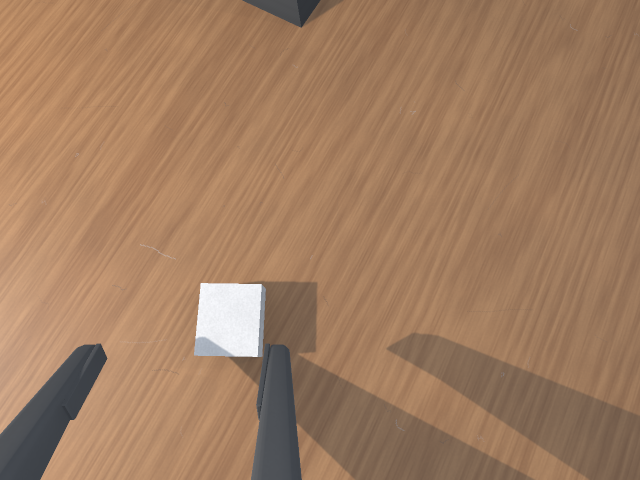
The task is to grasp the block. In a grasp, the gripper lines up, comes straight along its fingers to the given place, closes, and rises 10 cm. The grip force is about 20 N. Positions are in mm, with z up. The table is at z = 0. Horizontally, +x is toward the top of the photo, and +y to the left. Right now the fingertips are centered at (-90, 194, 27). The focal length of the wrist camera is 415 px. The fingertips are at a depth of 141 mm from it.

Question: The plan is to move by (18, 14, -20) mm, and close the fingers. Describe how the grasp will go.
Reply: A finger hits the block on the way in.
